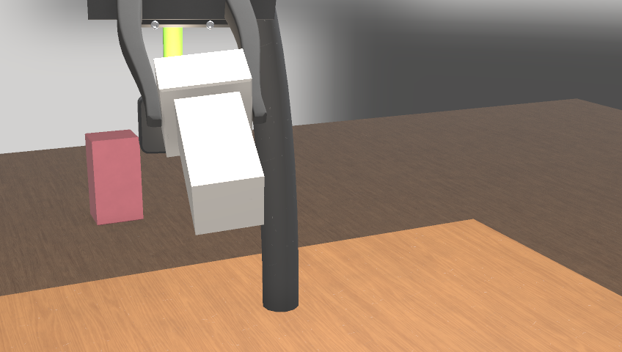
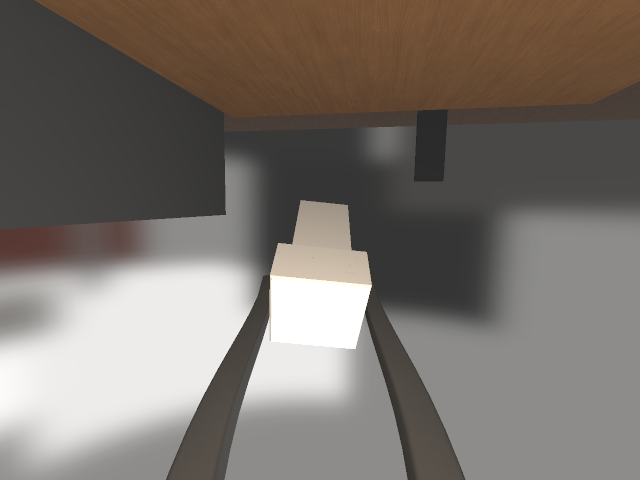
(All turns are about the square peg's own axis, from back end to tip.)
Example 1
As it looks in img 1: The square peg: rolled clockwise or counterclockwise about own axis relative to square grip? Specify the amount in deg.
Counterclockwise, 6°
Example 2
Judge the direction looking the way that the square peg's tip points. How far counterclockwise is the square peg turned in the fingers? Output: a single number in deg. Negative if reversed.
-6
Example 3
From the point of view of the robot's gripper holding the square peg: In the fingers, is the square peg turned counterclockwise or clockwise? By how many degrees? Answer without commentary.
Clockwise, 6°
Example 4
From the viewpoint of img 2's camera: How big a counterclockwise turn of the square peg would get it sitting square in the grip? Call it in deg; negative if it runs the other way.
6
